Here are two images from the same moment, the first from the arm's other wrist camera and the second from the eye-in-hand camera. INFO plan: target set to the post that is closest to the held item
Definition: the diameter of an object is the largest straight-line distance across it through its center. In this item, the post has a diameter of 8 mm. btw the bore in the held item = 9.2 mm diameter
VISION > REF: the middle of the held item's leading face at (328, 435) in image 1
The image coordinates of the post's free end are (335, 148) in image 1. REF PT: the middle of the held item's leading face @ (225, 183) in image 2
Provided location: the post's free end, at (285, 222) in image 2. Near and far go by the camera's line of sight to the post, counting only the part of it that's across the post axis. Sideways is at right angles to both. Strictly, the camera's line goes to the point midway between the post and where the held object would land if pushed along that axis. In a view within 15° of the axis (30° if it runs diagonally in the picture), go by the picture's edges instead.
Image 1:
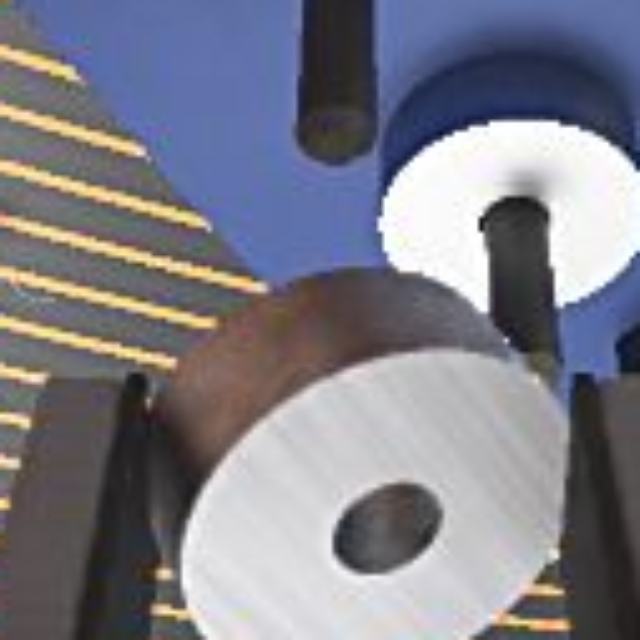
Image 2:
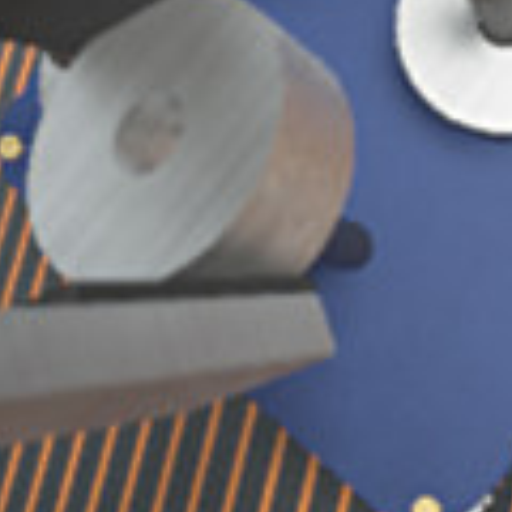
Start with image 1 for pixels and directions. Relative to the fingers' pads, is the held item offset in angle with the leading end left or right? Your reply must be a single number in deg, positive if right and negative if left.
-21
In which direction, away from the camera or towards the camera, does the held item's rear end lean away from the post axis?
towards
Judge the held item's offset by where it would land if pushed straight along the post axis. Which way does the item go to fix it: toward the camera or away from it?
Toward the camera, 2.6 mm.
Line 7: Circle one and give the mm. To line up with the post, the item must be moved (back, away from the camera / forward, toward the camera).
Forward, toward the camera, 2.6 mm
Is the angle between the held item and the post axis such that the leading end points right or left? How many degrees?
left, 21°
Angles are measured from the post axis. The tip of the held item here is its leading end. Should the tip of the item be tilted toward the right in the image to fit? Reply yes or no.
yes
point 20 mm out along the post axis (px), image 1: (332, 297)
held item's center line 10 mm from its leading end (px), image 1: (372, 505)
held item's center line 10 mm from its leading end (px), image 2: (167, 146)
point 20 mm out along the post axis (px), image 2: (241, 205)
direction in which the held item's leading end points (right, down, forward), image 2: [0.58, 0.33, 0.75]
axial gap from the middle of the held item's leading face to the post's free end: 33.7 mm
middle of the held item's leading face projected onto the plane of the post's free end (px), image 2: (303, 216)
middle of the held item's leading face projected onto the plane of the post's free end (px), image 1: (335, 167)
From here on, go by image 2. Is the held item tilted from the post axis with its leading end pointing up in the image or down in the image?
down
